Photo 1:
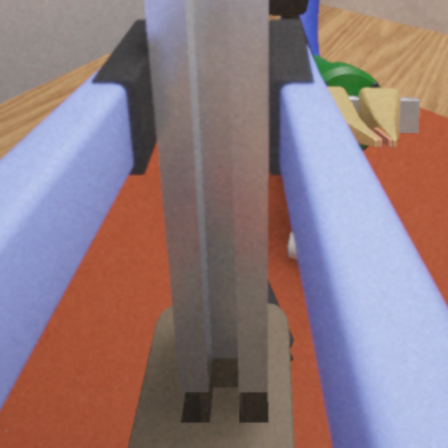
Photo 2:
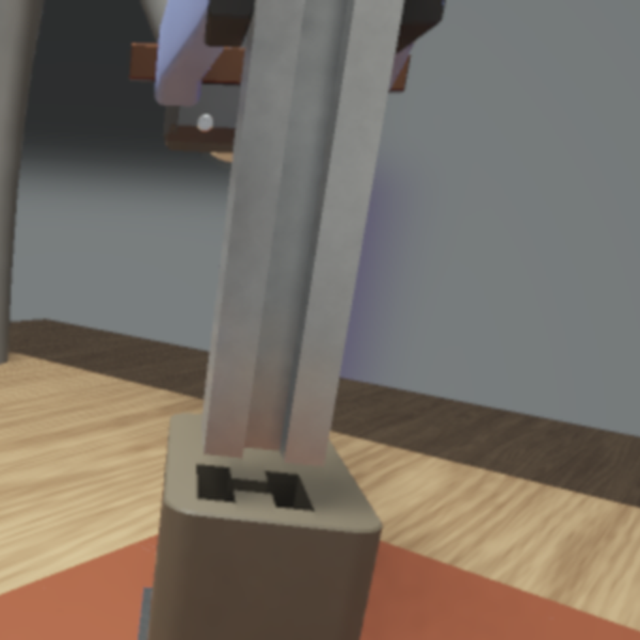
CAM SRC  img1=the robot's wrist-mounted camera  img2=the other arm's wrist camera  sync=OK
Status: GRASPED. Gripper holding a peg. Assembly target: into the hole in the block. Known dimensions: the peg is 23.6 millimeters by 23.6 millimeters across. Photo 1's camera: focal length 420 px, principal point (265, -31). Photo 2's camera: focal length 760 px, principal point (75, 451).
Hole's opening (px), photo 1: (228, 370)
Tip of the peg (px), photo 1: (227, 341)
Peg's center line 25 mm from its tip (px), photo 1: (225, 279)
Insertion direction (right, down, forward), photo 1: [0.00, 0.96, 0.29]
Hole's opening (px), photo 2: (251, 485)
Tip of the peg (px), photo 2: (257, 443)
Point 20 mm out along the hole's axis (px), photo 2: (263, 397)
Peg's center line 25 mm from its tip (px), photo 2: (274, 326)
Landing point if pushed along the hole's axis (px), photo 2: (251, 487)
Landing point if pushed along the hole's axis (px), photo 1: (228, 365)
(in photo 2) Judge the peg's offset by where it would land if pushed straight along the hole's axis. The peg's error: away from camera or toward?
Toward the camera.
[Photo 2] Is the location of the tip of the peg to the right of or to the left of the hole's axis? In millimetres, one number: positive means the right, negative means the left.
0
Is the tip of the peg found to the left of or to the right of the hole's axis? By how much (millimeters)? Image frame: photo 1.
0 mm
